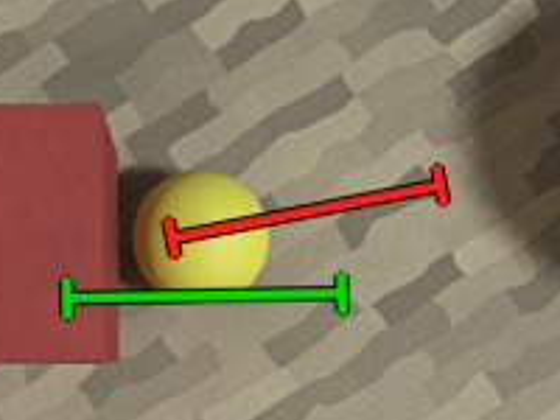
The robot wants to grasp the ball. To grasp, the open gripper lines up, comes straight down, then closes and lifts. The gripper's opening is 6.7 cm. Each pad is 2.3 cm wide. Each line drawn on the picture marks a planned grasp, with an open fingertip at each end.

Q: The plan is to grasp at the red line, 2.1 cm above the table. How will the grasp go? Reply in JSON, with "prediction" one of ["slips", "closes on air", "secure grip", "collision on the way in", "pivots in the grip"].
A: {"prediction": "collision on the way in"}
